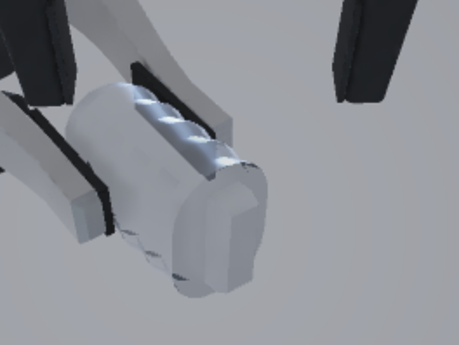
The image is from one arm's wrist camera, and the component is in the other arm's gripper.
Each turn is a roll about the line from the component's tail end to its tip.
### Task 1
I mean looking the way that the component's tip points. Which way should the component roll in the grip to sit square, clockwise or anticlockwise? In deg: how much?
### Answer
Clockwise, 8.7 deg

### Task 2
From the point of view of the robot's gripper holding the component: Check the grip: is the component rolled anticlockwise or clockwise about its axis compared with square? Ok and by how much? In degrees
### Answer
Anticlockwise, 8.7 deg

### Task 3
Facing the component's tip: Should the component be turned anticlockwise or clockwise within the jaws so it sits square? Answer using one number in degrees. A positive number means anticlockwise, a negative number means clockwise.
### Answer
8.7

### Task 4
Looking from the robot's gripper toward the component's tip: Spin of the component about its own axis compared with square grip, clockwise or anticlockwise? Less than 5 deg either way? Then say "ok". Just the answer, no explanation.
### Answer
Anticlockwise
